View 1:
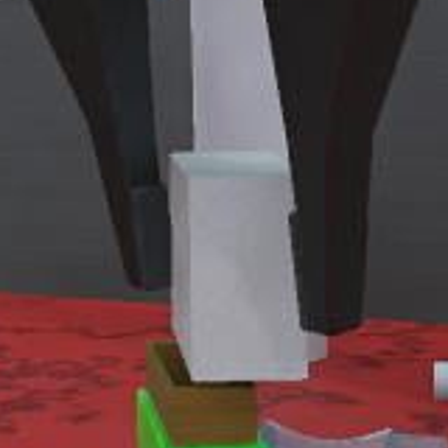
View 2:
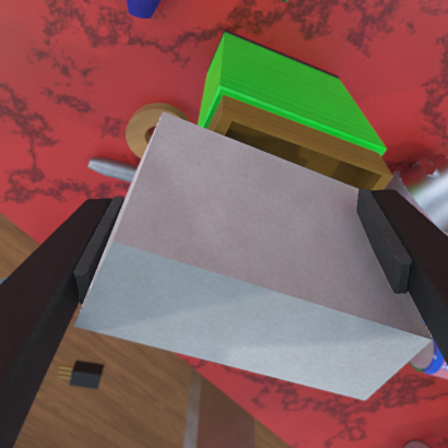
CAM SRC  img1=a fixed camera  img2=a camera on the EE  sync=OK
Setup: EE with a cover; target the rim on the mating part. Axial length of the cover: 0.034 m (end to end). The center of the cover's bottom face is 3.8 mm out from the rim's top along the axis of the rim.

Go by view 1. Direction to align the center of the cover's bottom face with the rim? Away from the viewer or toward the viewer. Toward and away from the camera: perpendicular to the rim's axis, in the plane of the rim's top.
Away
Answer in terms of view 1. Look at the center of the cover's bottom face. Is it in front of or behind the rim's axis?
In front
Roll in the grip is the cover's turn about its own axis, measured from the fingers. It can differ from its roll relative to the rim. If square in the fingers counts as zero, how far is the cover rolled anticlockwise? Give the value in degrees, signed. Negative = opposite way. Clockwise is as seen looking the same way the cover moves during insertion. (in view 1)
-27
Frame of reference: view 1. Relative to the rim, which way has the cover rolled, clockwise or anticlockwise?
Clockwise
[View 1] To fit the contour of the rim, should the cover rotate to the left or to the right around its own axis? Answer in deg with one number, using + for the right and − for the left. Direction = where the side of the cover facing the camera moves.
2
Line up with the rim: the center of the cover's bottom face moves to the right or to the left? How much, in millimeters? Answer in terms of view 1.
Left, 6.7 mm
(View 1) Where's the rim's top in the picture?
(197, 362)
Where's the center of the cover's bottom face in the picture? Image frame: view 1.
(234, 352)
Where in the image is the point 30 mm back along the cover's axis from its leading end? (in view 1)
(231, 186)
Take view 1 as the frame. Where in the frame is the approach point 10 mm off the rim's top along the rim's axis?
(196, 309)
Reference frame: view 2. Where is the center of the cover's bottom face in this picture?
(249, 181)
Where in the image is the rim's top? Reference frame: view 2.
(298, 169)
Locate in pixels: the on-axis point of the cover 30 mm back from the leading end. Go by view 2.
(257, 306)
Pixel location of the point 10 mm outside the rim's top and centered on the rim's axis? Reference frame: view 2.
(305, 197)
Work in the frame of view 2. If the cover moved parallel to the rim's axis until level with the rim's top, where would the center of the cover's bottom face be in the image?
(249, 171)
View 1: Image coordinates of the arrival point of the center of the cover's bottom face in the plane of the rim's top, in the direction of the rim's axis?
(234, 373)
